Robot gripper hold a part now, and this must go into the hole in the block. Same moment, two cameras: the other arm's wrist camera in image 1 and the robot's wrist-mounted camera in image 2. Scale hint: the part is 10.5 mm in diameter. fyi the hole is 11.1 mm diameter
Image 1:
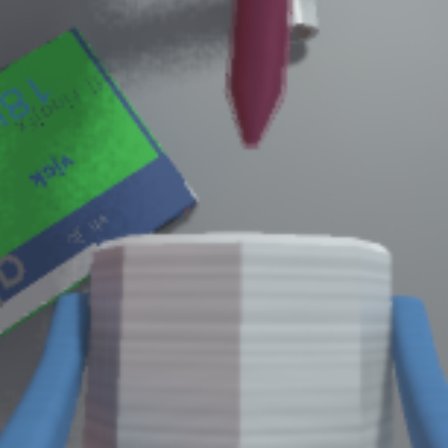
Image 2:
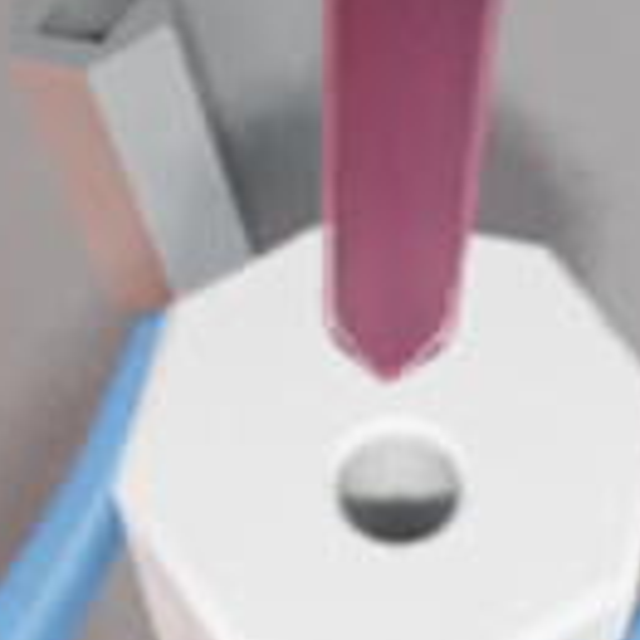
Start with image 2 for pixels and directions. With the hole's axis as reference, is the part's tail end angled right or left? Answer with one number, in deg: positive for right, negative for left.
+3
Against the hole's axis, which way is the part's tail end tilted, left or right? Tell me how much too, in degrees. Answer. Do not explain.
3 degrees right
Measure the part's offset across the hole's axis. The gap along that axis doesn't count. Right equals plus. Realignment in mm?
0.8 mm
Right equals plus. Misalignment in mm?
-0.8 mm
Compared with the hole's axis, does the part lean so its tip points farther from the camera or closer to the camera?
Farther
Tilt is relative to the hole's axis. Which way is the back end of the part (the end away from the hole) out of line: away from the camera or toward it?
Toward it
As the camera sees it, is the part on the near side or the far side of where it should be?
the far side
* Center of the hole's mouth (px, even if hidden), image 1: (258, 242)
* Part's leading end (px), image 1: (250, 148)
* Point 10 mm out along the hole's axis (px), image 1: (258, 181)
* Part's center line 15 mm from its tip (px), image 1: (257, 62)
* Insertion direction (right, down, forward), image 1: [-0.01, 0.97, -0.23]
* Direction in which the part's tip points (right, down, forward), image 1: [-0.08, 0.97, -0.21]
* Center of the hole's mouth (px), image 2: (398, 481)
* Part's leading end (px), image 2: (386, 370)
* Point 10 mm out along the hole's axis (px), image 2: (397, 422)
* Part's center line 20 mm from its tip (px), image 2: (395, 230)
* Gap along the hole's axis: 15.8 mm
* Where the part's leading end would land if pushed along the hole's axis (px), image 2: (389, 467)
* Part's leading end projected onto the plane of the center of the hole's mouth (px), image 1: (249, 242)
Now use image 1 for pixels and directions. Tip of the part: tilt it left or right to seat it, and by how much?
Right by 4°
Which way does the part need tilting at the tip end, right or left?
Right
